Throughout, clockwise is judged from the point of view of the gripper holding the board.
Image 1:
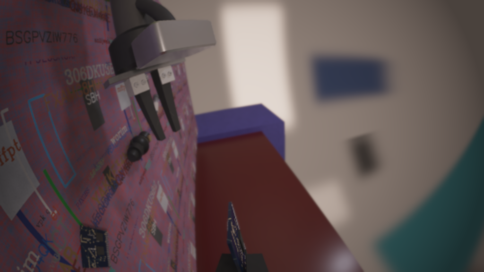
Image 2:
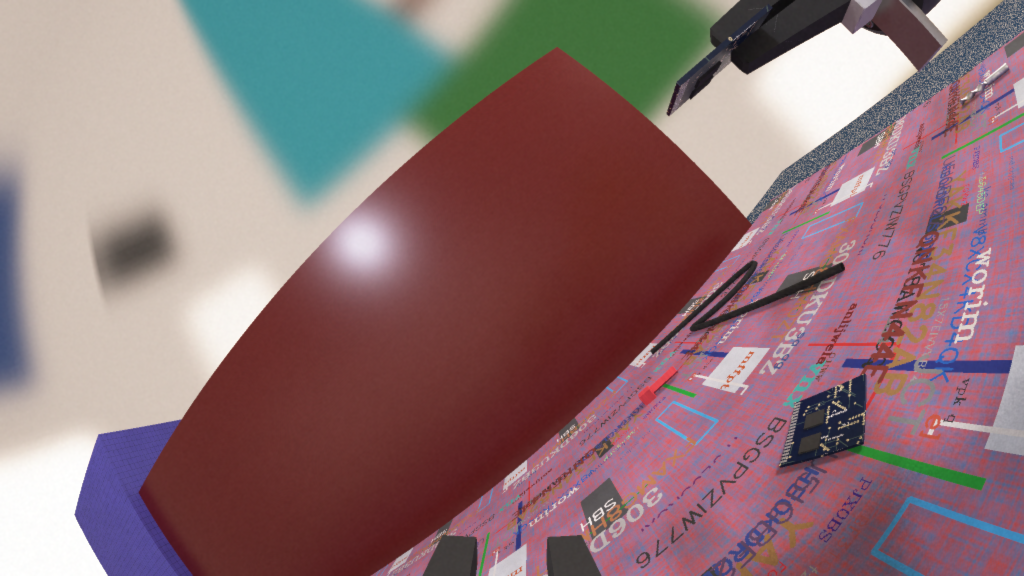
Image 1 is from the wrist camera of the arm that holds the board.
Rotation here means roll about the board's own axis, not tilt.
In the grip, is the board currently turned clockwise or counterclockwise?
counterclockwise
